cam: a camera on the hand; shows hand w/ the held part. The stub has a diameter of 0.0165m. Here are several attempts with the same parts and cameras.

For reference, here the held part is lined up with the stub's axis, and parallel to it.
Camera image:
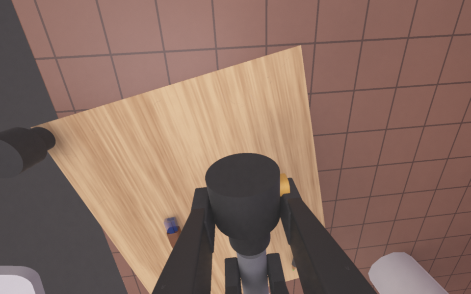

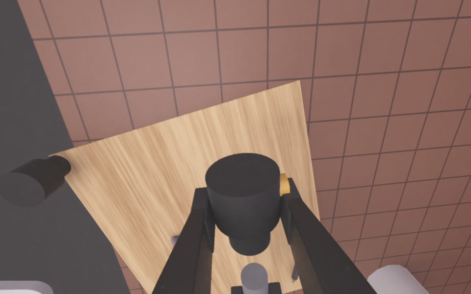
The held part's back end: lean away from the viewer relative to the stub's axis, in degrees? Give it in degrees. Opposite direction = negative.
0
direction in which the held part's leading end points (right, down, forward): [0.11, 0.87, 0.47]

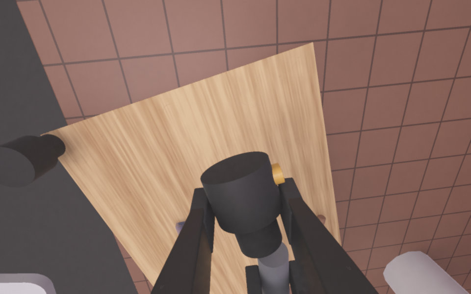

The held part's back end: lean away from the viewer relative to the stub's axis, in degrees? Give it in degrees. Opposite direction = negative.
13
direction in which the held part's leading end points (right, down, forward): [0.32, 0.92, 0.25]
